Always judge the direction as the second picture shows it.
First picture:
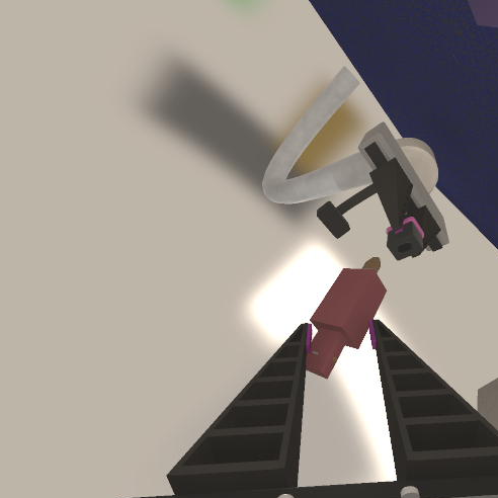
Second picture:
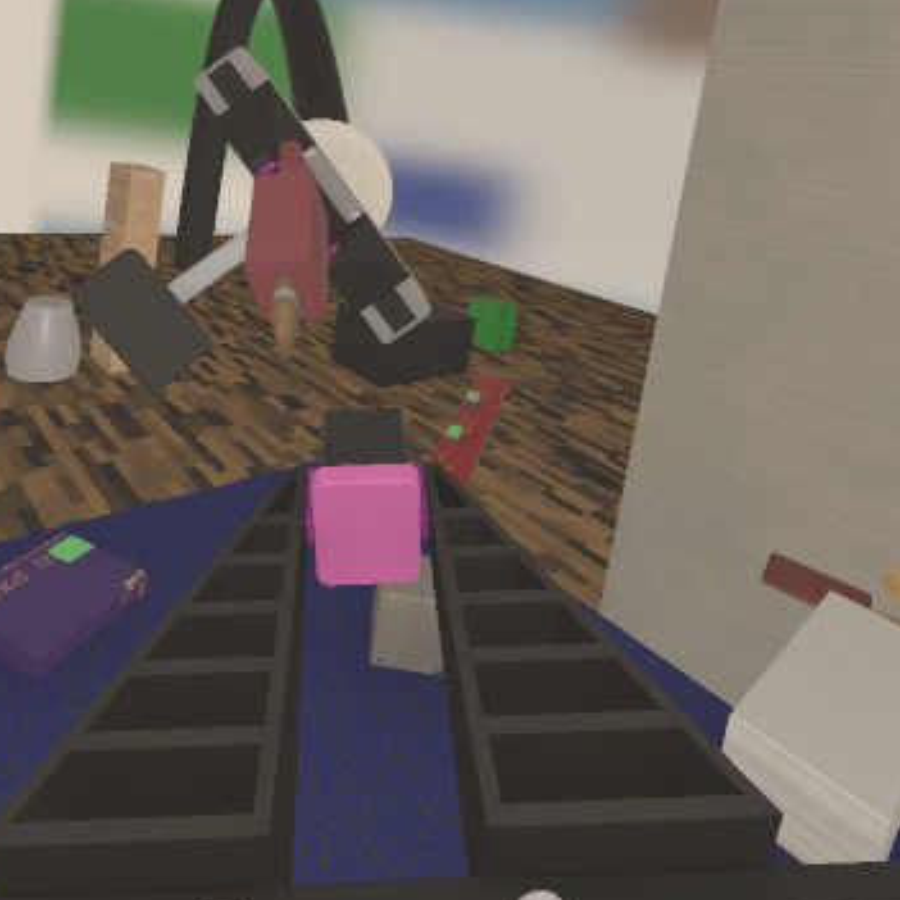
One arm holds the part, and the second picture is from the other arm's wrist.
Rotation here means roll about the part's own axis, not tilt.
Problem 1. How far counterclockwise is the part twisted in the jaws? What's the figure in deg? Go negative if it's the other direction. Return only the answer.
-31
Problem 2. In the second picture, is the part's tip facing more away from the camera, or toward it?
Toward
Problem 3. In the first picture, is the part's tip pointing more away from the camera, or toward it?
Away
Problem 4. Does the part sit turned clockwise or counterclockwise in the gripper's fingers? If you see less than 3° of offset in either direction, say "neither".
Clockwise
